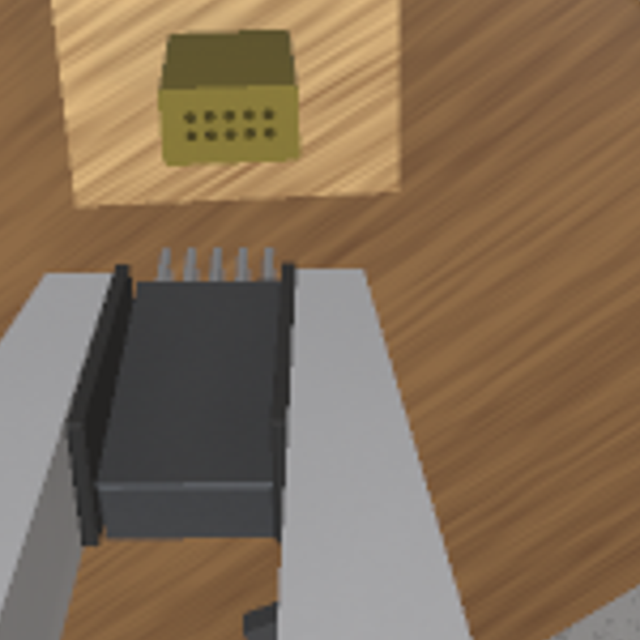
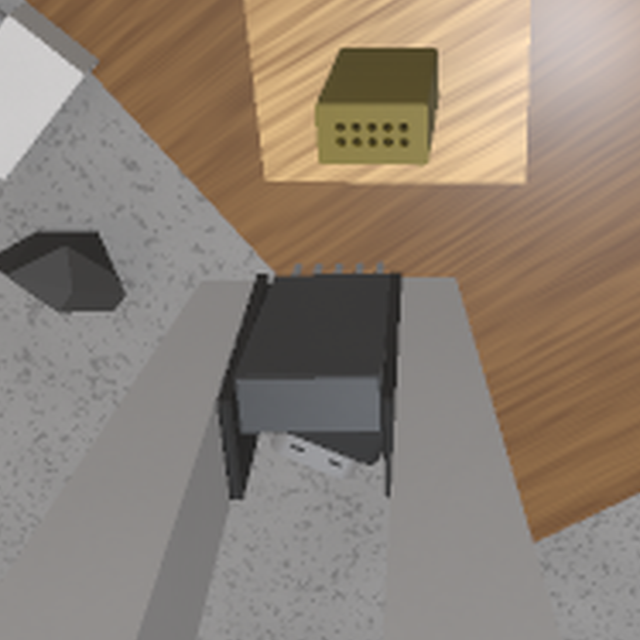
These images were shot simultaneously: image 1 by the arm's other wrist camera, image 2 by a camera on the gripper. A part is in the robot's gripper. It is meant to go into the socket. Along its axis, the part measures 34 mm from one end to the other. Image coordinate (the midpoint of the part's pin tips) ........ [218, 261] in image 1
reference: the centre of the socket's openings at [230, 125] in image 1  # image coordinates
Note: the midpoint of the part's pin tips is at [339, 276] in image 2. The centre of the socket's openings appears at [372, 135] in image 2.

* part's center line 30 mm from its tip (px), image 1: [193, 474]
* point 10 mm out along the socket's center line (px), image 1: [229, 152]
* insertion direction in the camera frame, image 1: [-0.06, -0.43, 0.90]
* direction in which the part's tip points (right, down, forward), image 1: [0.00, -0.58, 0.81]
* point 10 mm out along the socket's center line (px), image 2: [364, 160]
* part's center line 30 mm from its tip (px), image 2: [314, 384]
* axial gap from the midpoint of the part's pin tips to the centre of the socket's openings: 43 mm
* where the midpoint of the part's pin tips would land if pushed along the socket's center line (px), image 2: [377, 138]
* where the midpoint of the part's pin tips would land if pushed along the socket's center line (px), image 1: [222, 121]

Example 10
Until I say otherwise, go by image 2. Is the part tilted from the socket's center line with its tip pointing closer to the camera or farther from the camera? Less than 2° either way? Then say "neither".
farther

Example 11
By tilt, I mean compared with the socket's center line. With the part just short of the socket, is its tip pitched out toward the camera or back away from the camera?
Back away from the camera

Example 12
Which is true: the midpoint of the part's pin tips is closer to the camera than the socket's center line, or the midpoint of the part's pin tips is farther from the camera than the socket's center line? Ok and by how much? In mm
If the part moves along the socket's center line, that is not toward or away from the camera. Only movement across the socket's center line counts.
0 mm

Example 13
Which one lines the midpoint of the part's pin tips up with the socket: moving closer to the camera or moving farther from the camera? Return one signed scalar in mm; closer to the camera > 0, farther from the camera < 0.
0

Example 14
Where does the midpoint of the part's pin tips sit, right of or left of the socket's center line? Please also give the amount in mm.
right, 1 mm

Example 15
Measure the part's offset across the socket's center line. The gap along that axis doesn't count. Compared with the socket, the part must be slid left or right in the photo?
Left

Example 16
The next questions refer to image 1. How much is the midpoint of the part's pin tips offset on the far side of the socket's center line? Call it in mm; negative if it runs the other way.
-1
